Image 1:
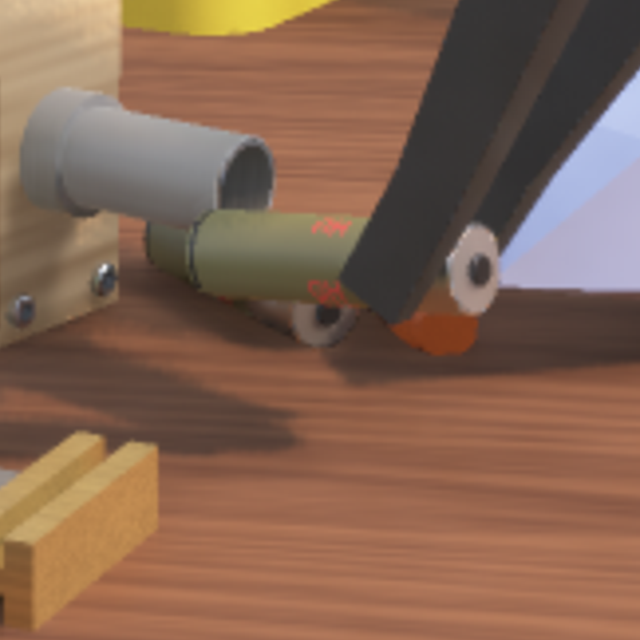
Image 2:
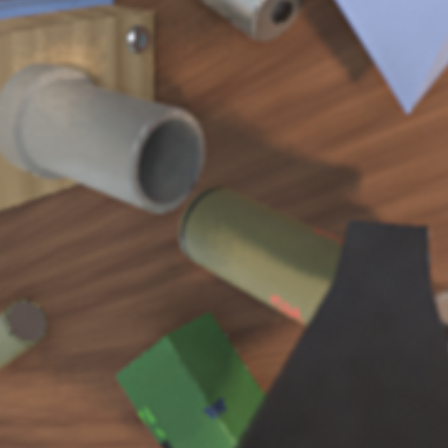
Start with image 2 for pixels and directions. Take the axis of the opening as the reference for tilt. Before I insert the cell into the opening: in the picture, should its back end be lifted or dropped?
Lifted
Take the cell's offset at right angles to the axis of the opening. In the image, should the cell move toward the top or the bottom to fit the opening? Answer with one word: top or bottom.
top
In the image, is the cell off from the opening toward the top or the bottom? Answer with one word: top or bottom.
bottom
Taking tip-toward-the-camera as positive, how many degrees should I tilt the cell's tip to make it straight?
7 degrees
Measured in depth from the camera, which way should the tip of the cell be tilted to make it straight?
Toward the camera
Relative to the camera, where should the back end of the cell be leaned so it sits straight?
Away from the camera
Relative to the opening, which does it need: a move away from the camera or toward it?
toward
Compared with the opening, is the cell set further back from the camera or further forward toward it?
Further back
